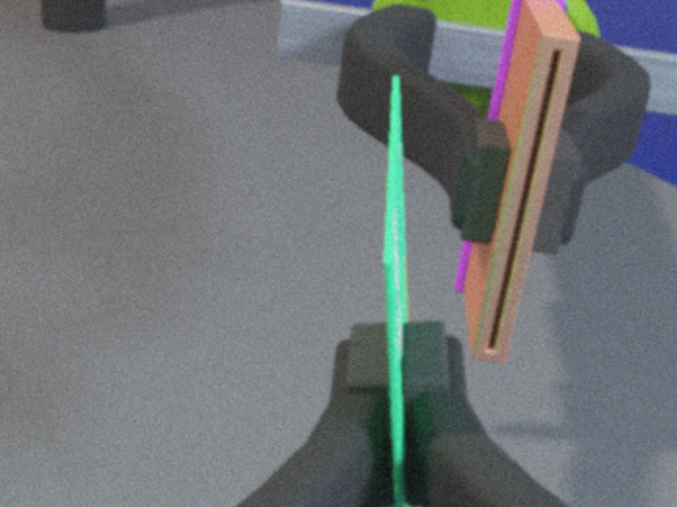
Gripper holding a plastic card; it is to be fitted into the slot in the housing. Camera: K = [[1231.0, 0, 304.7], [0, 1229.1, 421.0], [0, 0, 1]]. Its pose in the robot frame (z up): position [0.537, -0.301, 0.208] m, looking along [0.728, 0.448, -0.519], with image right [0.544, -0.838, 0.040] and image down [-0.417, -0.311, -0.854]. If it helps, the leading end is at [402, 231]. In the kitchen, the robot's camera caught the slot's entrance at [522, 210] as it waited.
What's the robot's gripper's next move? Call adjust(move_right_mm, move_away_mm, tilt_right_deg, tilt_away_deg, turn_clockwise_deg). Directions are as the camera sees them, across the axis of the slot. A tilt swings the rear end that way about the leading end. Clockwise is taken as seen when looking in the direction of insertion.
adjust(21.0, -0.9, 0, 0, 12)
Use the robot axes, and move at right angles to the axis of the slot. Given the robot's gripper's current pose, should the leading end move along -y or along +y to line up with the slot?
-y
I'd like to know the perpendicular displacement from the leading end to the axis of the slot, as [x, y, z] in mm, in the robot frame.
[10.0, -17.8, 5.2]
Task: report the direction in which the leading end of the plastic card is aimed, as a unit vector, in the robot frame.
[0.88, 0.48, -0.05]
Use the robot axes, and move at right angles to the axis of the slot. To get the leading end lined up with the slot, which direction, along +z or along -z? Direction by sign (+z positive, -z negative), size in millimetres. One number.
5.2
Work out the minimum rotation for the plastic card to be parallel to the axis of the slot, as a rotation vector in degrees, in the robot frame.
[0, 0, 0]
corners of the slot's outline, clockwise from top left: [552, 56], [560, 58], [495, 346], [488, 345]
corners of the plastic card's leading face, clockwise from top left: [393, 84], [399, 84], [409, 362], [404, 362]
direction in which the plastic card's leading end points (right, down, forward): [0.07, -0.47, 0.88]
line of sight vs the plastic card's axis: 19 degrees
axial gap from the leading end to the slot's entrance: 0.2 mm
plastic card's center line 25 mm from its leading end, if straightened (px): [401, 284]
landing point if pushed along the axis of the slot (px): [402, 231]
